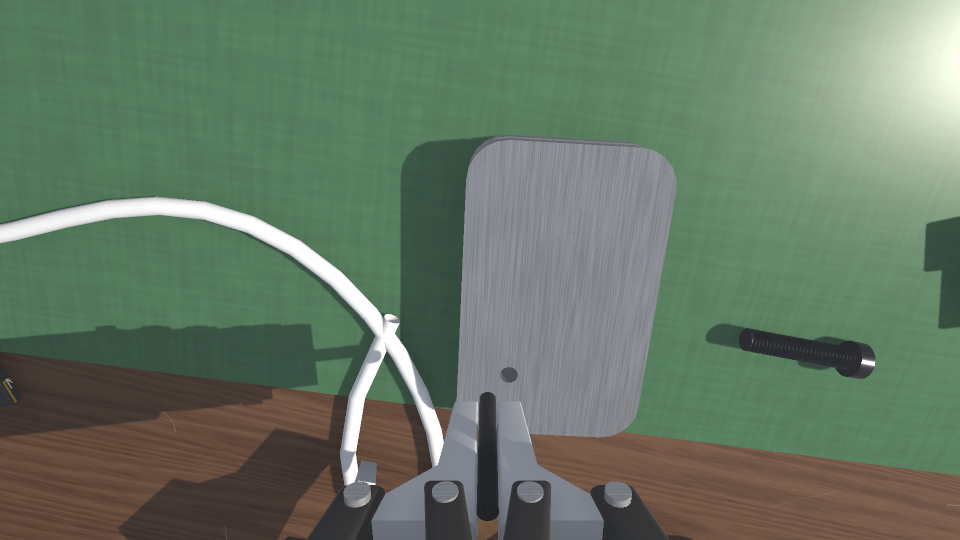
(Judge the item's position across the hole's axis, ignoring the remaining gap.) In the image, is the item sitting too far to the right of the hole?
No
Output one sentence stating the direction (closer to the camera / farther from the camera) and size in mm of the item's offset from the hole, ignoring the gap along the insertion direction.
The item is 4 mm closer to the camera.
